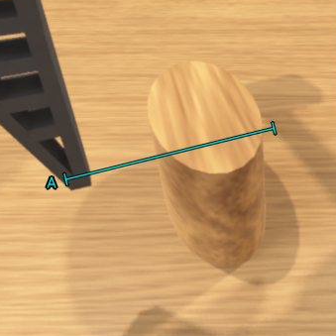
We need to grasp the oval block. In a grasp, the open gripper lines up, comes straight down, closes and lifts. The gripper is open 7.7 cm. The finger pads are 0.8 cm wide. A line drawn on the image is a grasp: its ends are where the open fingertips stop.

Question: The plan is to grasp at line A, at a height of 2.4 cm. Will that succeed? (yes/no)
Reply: yes
